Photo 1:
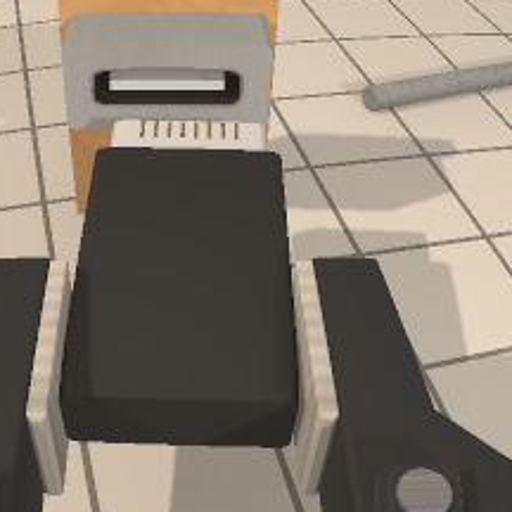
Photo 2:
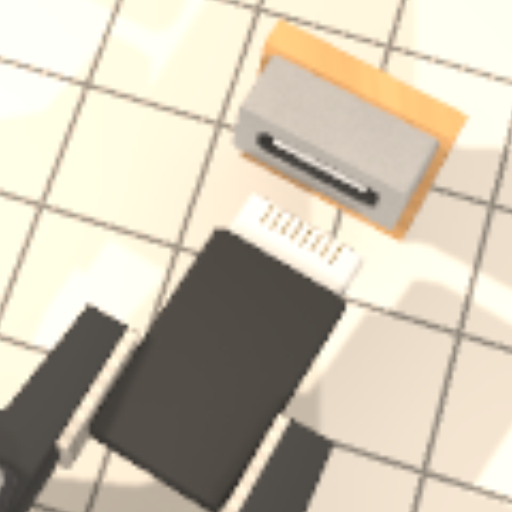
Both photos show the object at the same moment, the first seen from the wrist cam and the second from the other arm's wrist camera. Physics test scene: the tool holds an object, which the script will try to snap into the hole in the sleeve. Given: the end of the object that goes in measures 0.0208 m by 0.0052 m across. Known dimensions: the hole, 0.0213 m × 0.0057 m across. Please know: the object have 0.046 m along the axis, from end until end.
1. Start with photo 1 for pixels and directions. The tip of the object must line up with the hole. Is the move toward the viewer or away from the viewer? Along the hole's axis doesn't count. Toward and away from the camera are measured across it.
toward
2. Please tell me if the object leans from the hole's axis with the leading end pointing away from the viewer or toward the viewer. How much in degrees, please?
toward, 3.9°
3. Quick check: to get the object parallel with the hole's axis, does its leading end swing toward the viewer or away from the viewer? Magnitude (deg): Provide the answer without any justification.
away, 3.9°
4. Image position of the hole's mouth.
(166, 87)
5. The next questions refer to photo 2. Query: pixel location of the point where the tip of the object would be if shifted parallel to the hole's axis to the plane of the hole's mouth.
(332, 185)
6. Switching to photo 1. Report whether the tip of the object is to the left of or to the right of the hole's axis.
right
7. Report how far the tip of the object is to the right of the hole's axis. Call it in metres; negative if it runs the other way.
+0.003
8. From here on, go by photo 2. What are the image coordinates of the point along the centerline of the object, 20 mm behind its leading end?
(241, 331)
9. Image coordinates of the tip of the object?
(306, 228)
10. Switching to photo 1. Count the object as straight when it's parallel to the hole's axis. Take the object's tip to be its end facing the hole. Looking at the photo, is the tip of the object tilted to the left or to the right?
To the right.
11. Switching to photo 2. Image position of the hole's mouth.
(316, 169)
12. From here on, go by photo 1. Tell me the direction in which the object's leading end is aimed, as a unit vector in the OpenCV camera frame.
[0.04, -0.77, 0.64]
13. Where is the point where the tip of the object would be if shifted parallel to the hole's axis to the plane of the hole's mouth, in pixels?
(189, 102)
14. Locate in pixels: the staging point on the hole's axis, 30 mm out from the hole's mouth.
(162, 220)
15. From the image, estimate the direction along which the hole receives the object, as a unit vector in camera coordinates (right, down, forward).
[0.01, -0.73, 0.69]
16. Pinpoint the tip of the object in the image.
(189, 135)
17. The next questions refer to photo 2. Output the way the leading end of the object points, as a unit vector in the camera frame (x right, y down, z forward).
[0.54, -0.81, 0.24]
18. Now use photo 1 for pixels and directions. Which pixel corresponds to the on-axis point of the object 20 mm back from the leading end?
(185, 237)
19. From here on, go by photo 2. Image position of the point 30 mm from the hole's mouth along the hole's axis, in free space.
(224, 322)
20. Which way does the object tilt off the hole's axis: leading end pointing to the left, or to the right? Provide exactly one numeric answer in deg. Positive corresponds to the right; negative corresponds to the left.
+1.3
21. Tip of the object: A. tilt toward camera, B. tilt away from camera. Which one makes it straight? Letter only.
B
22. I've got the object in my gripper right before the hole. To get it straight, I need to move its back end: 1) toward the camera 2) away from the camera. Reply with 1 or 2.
1
